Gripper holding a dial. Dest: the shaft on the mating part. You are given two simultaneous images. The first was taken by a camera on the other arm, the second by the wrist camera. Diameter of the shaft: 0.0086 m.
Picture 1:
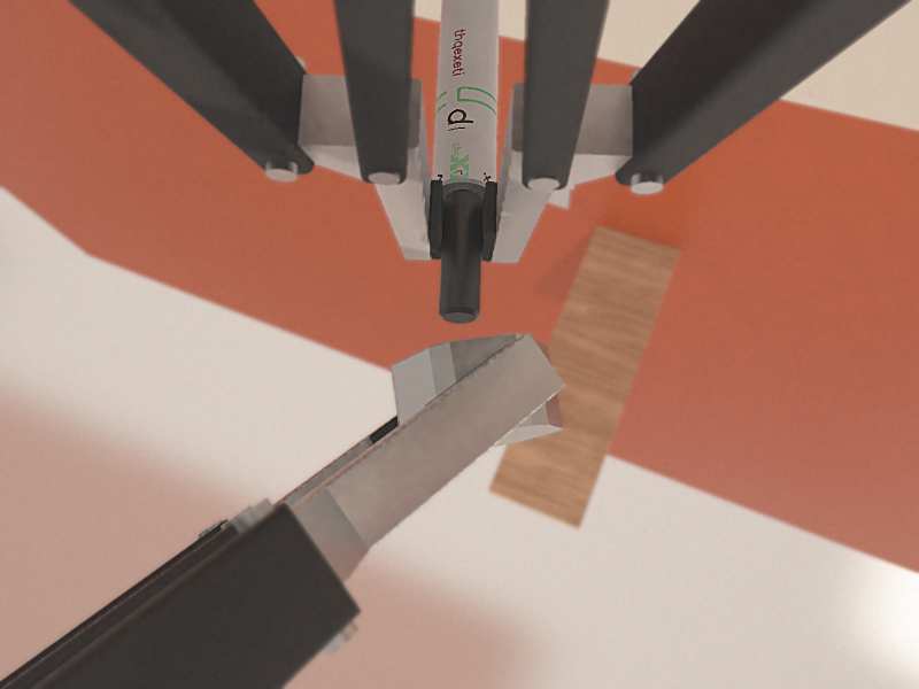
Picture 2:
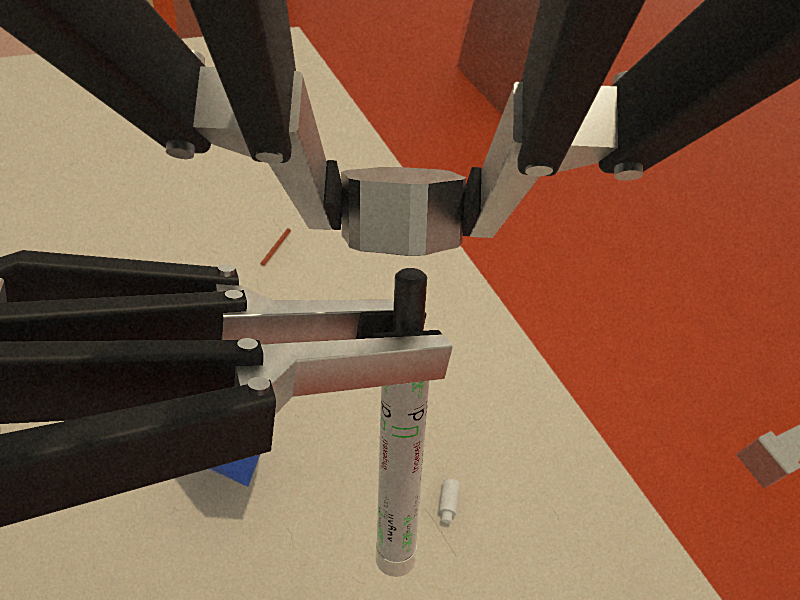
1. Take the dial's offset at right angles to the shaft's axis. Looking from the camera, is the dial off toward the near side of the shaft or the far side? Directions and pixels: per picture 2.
Far side
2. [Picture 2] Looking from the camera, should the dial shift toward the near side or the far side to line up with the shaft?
Near side
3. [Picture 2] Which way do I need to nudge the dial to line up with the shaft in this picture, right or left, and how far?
Right, 3.1 mm
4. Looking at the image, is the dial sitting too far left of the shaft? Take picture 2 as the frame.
Yes
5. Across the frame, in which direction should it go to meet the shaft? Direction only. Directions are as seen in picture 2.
right
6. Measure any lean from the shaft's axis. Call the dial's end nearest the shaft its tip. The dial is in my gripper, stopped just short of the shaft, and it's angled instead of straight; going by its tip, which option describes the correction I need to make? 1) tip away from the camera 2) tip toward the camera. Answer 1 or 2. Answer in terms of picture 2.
1
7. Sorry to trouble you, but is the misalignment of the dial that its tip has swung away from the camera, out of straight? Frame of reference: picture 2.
No
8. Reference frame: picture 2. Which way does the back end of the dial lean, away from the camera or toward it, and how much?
Away from the camera, 12 degrees.
